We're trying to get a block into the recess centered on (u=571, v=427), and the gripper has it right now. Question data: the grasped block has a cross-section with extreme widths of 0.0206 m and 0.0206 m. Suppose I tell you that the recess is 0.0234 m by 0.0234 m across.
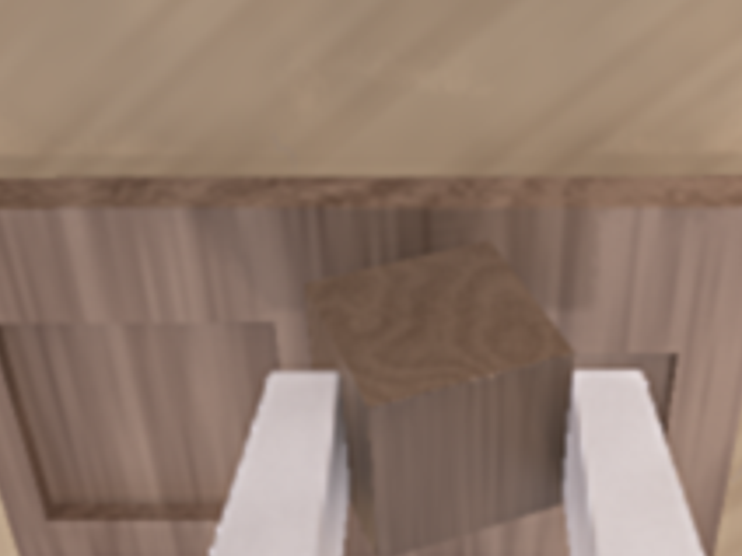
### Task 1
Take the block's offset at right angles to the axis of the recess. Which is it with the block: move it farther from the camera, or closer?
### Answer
Move it farther from the camera, 19.0 mm.

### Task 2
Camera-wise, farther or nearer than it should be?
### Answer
Nearer

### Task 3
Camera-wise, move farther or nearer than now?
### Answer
Farther

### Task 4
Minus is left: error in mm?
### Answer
-19.2 mm

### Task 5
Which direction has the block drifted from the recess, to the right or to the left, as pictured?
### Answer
It has drifted to the left.

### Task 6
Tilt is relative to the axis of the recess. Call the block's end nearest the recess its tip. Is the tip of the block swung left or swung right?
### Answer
It's swung left.
